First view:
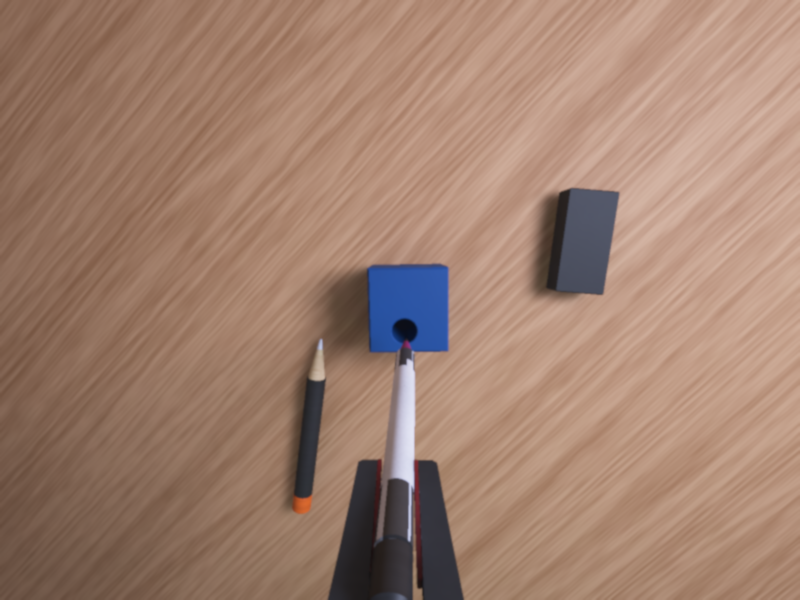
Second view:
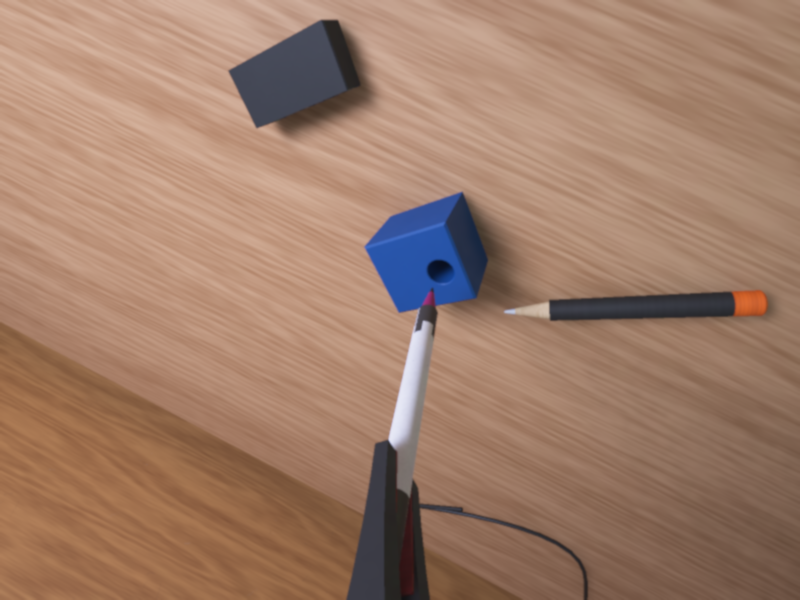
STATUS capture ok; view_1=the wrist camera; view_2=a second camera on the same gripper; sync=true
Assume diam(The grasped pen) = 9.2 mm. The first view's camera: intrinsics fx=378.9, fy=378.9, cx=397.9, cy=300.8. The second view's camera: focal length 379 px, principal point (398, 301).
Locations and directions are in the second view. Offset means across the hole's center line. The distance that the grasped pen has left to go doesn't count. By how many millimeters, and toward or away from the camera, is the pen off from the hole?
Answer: 1 mm toward the camera.

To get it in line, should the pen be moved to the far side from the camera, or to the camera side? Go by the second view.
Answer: To the far side from the camera, 1 mm.

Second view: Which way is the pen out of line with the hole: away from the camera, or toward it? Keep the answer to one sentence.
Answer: It is out of line toward the camera.

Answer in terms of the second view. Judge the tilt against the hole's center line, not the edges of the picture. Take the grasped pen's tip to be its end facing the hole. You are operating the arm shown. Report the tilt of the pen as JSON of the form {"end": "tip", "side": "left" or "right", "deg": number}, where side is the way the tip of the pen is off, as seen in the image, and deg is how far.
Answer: {"end": "tip", "side": "left", "deg": 8.1}

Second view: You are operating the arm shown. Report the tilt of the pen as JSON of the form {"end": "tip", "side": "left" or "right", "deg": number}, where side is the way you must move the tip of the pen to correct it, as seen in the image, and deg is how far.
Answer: {"end": "tip", "side": "right", "deg": 8.1}

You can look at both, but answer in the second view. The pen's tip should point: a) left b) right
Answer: b

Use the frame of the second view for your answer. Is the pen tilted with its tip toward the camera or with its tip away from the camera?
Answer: It's tilted 4.4° with its tip away from the camera.
